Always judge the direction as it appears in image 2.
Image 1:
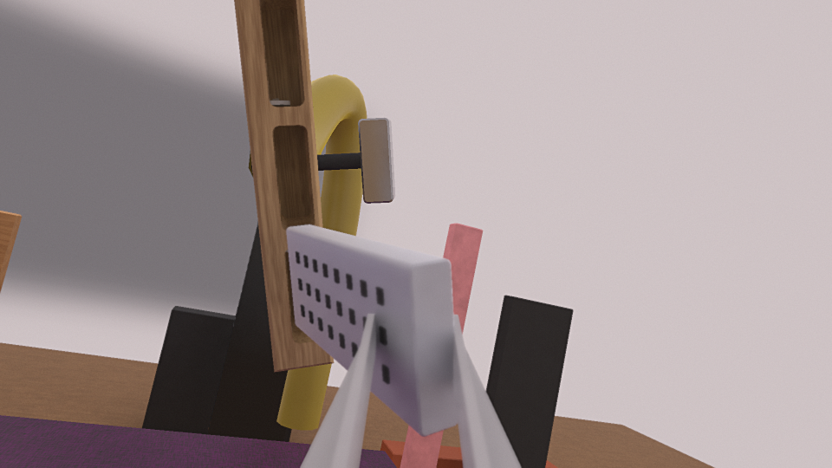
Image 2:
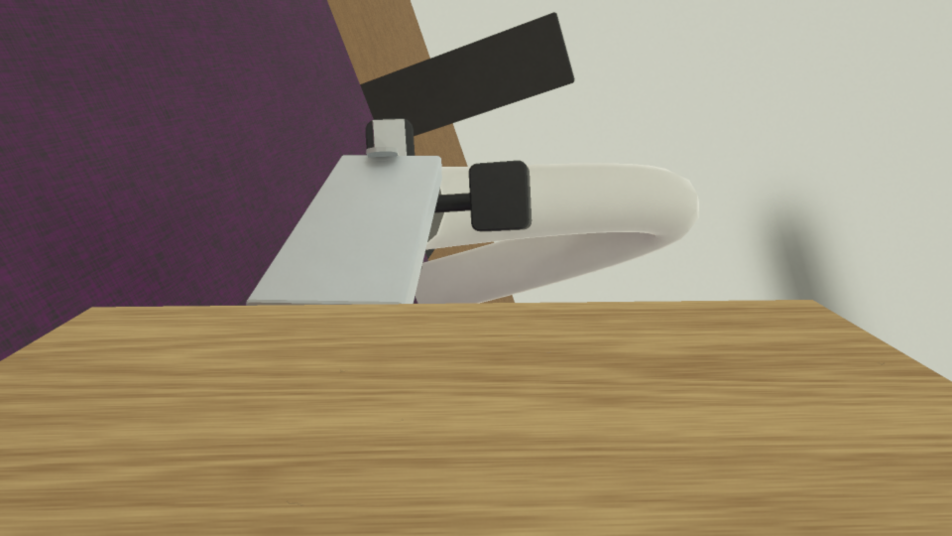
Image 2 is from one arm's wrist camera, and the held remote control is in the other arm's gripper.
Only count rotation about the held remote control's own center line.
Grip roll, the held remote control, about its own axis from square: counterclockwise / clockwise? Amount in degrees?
clockwise, 5 deg

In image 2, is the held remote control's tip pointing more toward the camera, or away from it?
toward
